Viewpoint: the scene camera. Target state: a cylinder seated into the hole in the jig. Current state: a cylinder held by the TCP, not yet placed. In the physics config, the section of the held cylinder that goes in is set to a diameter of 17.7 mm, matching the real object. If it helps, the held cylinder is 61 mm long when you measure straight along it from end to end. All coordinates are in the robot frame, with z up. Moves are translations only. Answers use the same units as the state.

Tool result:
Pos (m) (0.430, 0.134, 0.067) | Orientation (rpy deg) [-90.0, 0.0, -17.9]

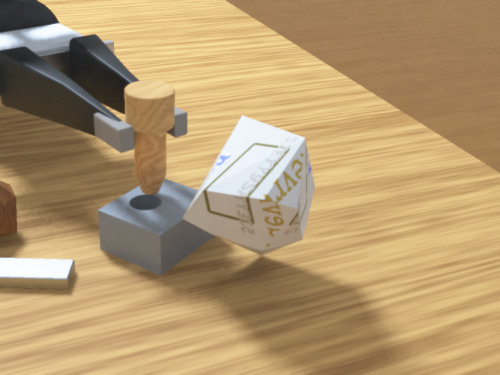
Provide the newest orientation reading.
[-90.0, 0.0, -17.9]
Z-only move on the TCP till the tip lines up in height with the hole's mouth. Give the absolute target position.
(0.430, 0.134, 0.064)
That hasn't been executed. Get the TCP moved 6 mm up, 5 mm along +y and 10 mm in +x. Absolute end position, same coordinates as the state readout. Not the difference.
(0.440, 0.139, 0.073)
